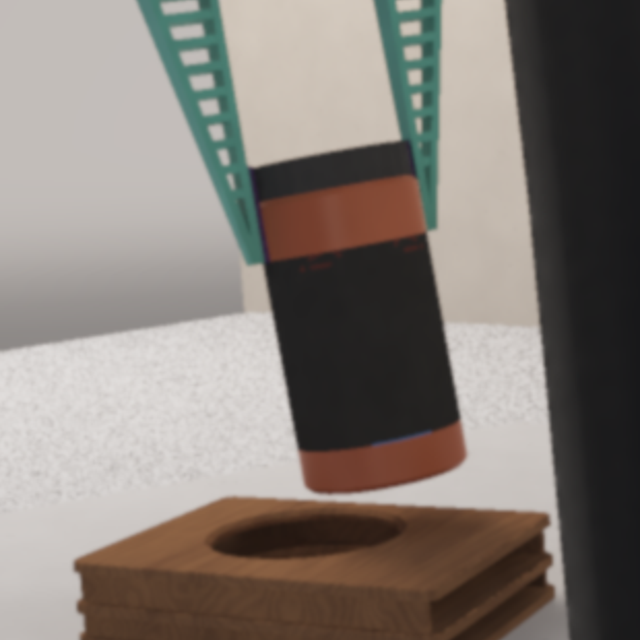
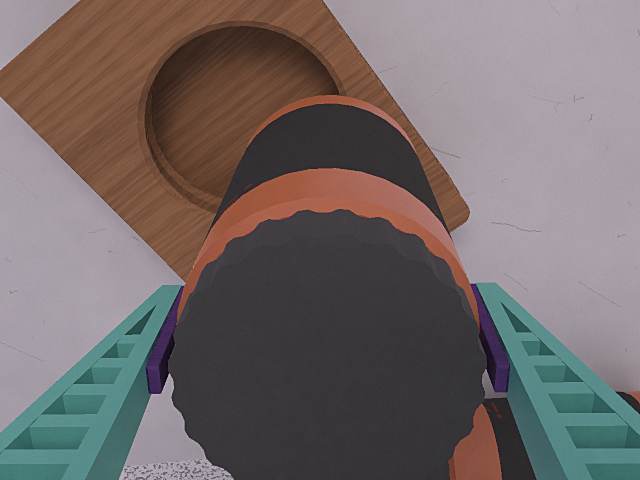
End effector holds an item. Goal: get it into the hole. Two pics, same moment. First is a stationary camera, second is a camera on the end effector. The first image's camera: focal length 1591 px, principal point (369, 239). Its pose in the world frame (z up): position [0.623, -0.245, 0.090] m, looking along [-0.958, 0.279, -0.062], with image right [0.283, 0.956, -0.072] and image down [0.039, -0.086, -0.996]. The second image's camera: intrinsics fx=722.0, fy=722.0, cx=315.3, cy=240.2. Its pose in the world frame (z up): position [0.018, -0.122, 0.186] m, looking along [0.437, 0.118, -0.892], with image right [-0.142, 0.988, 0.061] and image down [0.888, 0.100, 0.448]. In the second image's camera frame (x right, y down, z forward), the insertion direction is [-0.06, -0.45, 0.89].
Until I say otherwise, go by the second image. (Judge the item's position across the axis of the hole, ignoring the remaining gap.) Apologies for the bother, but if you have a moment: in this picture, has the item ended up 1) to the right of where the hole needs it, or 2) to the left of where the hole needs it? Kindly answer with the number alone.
1

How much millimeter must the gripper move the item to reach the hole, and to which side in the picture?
26 mm to the left

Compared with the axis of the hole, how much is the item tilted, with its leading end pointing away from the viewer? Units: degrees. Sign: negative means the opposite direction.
+5

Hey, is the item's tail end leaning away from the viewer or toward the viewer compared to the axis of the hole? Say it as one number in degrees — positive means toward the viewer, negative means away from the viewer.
+5

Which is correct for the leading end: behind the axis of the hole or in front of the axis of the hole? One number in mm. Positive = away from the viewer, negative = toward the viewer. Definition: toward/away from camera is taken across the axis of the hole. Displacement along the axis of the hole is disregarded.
+14

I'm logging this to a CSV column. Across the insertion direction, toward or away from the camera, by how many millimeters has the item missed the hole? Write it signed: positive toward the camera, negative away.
-14

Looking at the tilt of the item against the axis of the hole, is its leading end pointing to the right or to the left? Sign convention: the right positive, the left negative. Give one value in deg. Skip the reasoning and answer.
+5

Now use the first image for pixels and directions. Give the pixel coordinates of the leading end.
(386, 475)

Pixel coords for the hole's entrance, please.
(305, 531)

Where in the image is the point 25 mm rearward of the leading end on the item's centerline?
(373, 404)

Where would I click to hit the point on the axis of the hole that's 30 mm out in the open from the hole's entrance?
(299, 446)

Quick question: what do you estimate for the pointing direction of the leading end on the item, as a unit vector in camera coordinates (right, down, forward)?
[0.18, 0.98, 0.02]

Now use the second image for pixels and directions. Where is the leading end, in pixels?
(329, 185)

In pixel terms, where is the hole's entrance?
(245, 130)

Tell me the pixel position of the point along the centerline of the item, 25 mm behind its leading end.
(329, 211)

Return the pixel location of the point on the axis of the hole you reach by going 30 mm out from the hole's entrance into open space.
(242, 162)

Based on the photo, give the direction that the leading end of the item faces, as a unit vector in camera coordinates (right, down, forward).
[0.02, -0.37, 0.93]

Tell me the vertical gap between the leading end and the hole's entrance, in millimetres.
18

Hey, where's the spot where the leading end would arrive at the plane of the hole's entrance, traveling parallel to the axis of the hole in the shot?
(325, 164)

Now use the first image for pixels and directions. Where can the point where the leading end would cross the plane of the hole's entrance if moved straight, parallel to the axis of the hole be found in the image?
(390, 526)
